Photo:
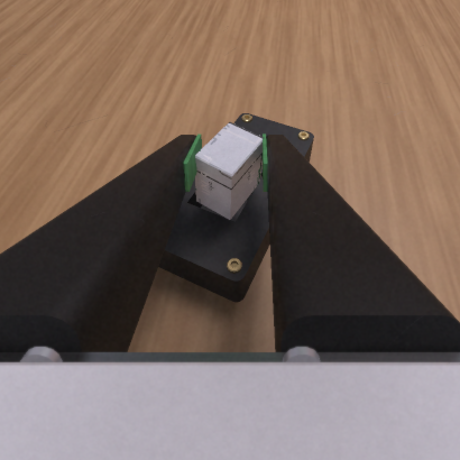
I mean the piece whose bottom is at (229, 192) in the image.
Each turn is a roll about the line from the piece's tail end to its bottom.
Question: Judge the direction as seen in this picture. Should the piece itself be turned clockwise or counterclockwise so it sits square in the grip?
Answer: Counterclockwise

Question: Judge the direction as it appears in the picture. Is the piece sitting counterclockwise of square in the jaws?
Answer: No

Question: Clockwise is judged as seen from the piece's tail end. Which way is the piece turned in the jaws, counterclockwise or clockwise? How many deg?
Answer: 31° clockwise

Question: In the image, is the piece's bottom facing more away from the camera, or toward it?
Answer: Away

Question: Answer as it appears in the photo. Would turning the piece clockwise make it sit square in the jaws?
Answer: No
